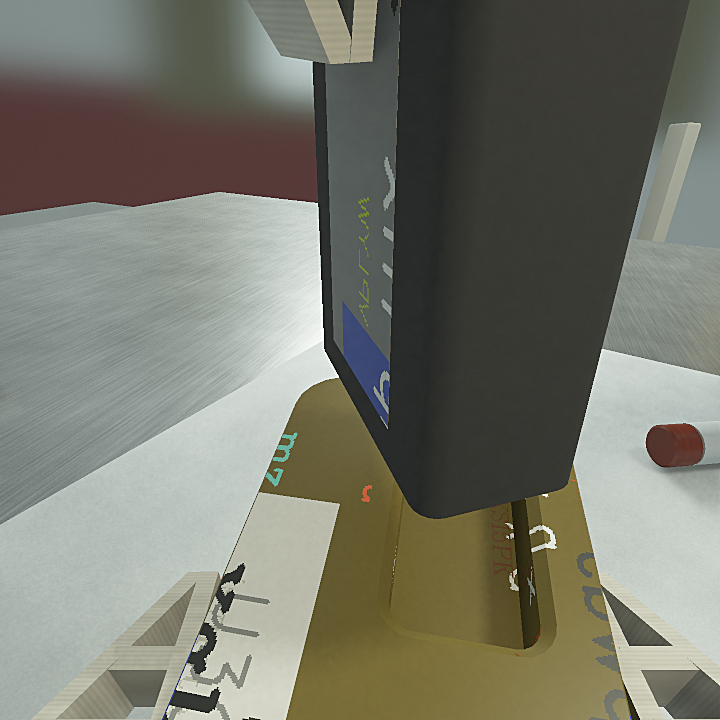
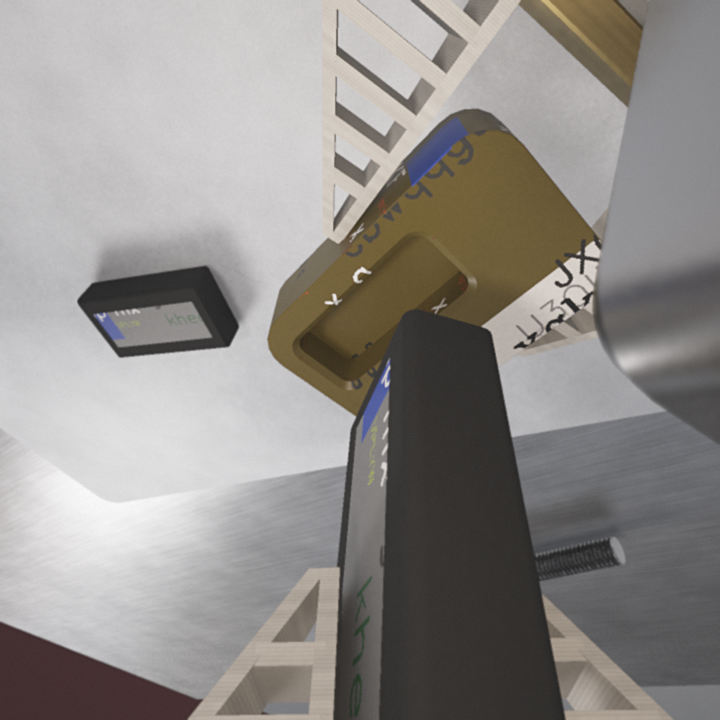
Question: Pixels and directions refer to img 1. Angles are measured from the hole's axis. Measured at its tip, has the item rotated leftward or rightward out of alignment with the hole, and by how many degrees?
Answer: Rightward, 2°
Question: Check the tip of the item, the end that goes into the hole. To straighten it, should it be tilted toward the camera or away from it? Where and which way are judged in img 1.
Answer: Away from it
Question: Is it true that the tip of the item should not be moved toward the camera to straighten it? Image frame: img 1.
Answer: Yes
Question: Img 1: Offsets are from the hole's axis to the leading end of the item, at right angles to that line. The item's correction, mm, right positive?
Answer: 6.6 mm
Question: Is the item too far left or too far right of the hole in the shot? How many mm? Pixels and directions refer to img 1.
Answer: Left, 6.6 mm
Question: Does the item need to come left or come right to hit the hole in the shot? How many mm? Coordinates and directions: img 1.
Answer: Right, 6.6 mm
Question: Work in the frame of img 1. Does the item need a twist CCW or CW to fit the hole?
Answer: It needs a 27° twist CW.
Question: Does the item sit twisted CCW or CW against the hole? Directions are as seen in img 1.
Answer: It sits twisted 27° CCW.
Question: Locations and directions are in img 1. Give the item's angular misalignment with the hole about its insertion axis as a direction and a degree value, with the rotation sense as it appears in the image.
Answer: anticlockwise 27 deg
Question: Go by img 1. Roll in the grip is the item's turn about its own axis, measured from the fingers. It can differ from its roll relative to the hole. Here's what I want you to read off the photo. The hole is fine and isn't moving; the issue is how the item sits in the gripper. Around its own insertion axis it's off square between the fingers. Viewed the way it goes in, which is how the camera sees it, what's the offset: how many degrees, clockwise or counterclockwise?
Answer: 18 degrees clockwise
